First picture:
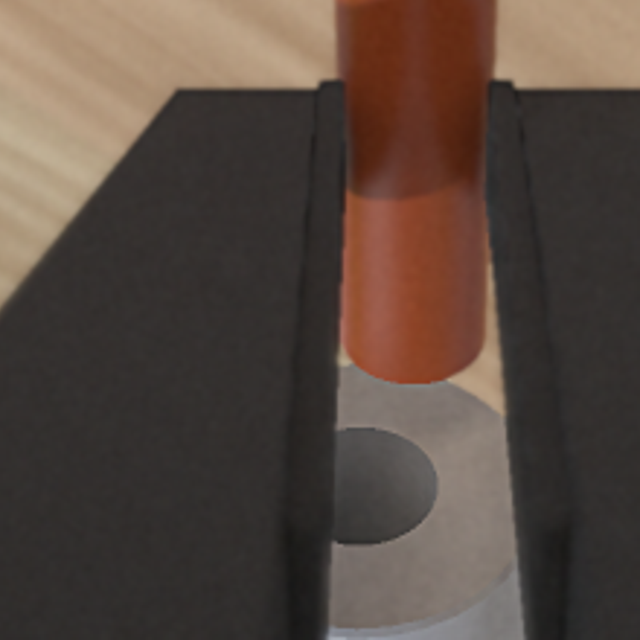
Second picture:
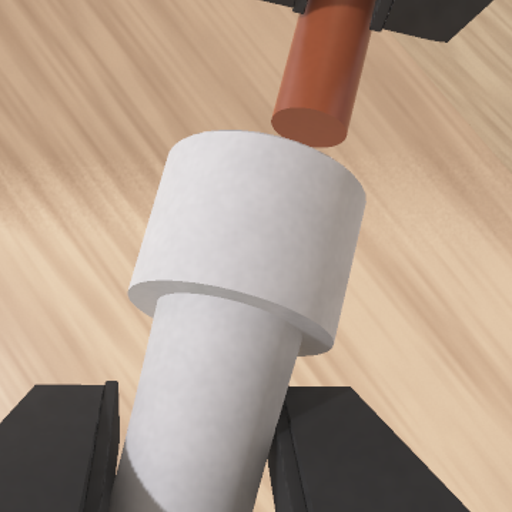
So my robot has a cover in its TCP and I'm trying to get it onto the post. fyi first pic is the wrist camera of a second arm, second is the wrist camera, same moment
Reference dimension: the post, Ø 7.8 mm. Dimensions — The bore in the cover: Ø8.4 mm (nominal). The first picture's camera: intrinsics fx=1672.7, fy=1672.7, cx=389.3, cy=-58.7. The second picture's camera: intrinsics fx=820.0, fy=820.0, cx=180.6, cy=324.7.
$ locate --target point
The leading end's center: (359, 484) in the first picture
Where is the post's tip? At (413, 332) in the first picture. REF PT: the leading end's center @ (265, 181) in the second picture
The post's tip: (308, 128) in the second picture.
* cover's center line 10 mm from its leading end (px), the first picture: (361, 613)
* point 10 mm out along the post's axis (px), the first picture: (412, 469)
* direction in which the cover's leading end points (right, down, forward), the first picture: [0.00, -0.88, -0.47]
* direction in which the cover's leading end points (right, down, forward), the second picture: [0.26, -0.94, 0.24]
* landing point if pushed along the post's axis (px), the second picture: (285, 107)
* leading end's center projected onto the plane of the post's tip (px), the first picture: (358, 370)
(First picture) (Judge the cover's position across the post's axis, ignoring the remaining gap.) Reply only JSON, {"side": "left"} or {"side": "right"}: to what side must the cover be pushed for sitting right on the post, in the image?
{"side": "right"}
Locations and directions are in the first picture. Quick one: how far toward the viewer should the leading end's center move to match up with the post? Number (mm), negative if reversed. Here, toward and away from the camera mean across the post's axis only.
-2.9
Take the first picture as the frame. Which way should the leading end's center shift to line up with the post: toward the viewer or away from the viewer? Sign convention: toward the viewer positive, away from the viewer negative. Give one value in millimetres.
-2.9
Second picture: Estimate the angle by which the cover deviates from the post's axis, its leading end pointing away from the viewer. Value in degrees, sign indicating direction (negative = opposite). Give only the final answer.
1
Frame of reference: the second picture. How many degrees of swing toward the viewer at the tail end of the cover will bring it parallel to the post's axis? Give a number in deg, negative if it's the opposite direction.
-1
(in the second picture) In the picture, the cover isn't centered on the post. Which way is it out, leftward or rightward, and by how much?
Leftward, 2.8 mm
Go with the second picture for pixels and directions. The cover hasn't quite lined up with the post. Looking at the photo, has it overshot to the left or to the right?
It has overshot to the left.
